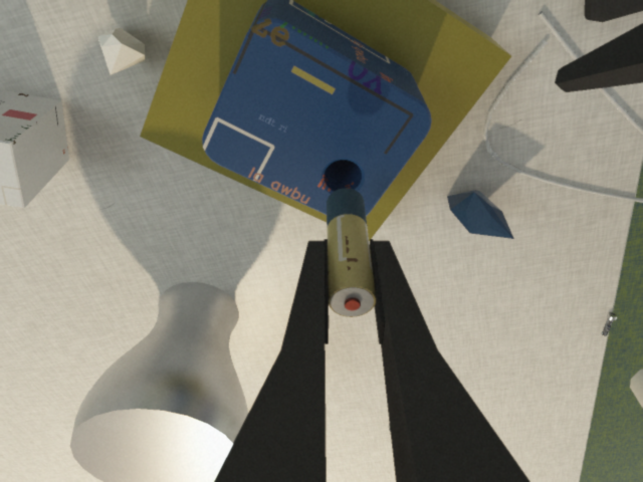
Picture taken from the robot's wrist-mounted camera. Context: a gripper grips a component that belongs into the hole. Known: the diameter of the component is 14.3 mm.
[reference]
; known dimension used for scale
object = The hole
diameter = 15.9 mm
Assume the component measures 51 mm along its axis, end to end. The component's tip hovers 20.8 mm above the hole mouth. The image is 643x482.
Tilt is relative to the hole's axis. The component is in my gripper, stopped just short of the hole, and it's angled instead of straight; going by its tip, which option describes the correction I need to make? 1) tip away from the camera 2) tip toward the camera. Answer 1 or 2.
1

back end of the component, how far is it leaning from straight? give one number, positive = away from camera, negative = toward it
+4.2°

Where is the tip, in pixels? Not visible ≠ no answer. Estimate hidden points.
(345, 203)

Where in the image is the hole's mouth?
(342, 178)

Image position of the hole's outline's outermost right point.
(362, 176)

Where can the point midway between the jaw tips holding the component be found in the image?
(348, 249)

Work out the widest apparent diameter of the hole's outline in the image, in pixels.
38 px

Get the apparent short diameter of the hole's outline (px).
33 px

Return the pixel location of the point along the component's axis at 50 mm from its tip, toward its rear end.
(352, 302)

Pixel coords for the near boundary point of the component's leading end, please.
(344, 187)

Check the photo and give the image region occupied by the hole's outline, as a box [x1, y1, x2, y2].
[323, 161, 361, 194]

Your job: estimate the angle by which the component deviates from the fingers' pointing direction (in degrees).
4.2°

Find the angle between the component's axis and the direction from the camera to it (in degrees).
36.5°

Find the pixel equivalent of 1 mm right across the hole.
2.4

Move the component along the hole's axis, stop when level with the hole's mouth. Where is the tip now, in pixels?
(343, 176)

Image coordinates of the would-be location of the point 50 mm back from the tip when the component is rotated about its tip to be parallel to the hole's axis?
(352, 293)

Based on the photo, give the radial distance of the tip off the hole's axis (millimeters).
1 mm
